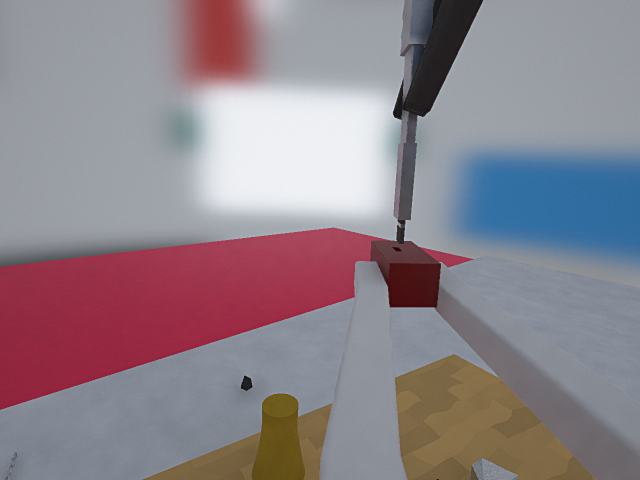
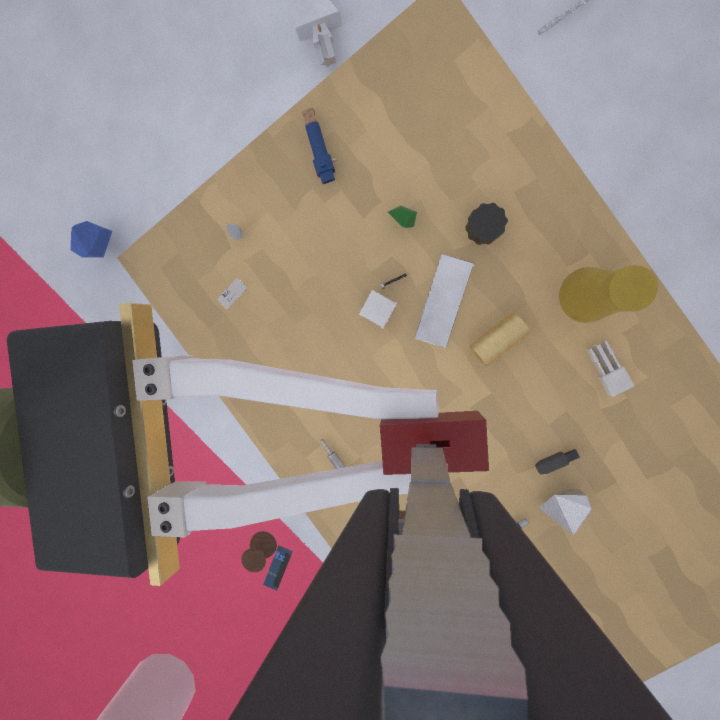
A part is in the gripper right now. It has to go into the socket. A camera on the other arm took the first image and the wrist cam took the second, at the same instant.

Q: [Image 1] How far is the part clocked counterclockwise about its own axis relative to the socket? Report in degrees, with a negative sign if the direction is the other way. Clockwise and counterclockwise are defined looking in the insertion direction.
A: -3
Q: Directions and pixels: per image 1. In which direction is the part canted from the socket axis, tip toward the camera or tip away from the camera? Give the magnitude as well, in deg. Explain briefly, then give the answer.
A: If it were straight, the part would be seen about 78° from end-on
It's seen about 77° from end-on
Its tail end leans 78 - 77 = 1° toward the camera, so its tip points away from the camera
So: away, 1°
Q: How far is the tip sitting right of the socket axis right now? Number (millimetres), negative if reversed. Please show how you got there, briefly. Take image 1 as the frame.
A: Tip at (399,242), socket at (397,249)
Gap along the axis ≈ 4.0 mm
Pushed straight in, it lands at (399,252)
Its miss has a component of 1.7 px right
Scale that way ≈ 2.63 px/mm
Offset = 1.7 / 2.63 = 0.6 mm
So: 0.6
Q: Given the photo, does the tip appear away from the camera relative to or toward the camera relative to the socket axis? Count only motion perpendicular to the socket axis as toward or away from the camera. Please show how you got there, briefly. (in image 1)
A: Image 1: tip at (399,242), socket at (397,249)
Image 2: tip at (426,446), socket at (439,444)
Let g be the gap along the axis, d the offset away from image 1's camera, and s the offset to the right in image 1
s ≈ 0.7 mm
In image 1 it looks 2.8 mm out along the axis: 0.97 g + 0.23 d = 2.8
In image 2 it looks -4.5 mm across the axis (right is positive): 0.88 d - 0.48 s = -4.5
Solving: g = 4.0 mm, d = -4.7 mm
So: toward
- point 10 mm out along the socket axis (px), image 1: (399,224)
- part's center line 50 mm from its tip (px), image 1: (410,102)
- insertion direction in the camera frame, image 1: [-0.02, 0.98, 0.21]
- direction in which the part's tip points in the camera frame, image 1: [-0.02, 0.97, 0.24]
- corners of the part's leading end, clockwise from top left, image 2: (416,443), (435,444), (435,449), (416,448)
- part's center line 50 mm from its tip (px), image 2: (433,513)
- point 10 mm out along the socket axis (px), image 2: (442,452)
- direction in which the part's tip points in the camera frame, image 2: [0.13, -0.07, 0.99]
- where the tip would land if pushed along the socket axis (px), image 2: (425,443)
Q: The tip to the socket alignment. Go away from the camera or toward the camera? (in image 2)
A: away
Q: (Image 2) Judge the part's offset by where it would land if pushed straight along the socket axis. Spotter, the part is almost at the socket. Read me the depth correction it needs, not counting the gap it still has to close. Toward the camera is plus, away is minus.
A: -1.4 mm
